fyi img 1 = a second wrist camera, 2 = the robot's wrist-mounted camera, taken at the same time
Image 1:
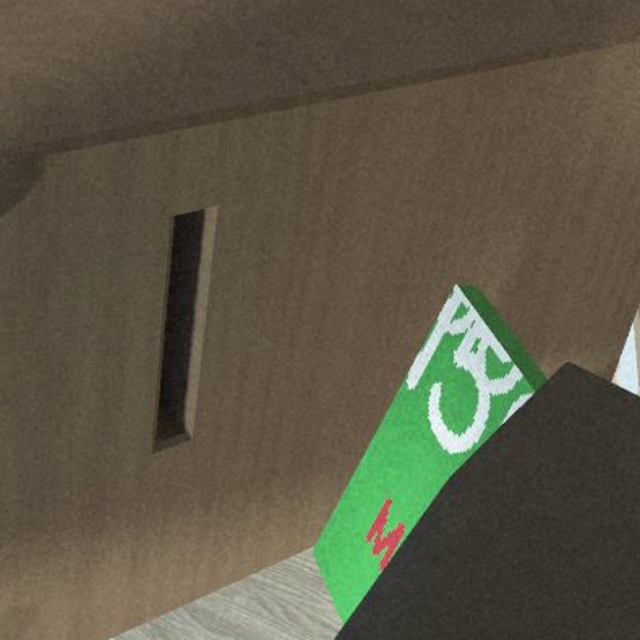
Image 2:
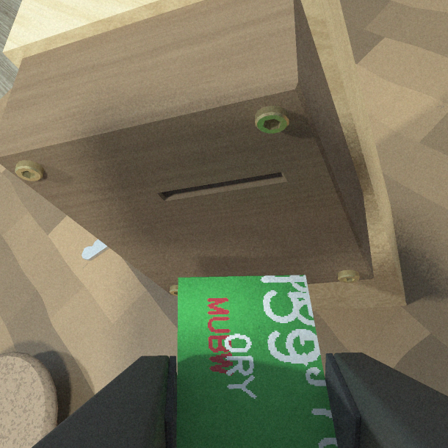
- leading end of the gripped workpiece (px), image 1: (393, 419)
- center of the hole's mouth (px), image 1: (182, 337)
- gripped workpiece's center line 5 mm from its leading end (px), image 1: (420, 467)
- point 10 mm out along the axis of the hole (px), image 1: (233, 434)
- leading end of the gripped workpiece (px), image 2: (241, 278)
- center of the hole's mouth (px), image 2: (219, 187)
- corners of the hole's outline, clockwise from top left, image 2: (160, 193), (280, 173), (284, 180), (165, 199)
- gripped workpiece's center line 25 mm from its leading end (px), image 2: (253, 418)
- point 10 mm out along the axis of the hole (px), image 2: (217, 235)
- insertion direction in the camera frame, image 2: [0.08, -0.84, 0.54]
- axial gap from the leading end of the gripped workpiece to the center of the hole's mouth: 14.3 mm
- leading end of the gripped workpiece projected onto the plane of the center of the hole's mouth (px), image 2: (242, 212)
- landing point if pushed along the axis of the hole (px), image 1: (309, 290)

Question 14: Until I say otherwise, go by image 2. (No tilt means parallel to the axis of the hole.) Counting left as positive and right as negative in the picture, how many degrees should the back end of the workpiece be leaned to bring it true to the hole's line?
5°

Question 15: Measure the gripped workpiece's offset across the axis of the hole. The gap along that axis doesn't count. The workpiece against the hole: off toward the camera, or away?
away

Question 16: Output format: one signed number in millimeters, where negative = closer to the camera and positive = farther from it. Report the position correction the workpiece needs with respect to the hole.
-9.5

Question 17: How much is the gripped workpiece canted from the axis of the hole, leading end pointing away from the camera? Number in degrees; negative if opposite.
10

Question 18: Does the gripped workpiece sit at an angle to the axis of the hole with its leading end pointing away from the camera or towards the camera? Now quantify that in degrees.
away, 10 degrees

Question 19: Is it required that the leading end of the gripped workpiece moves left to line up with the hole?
yes

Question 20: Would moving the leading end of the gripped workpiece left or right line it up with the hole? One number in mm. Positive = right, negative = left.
-4.6

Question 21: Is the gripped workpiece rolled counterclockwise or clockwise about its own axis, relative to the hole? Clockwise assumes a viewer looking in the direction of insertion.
clockwise

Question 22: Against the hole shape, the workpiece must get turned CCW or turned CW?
CCW
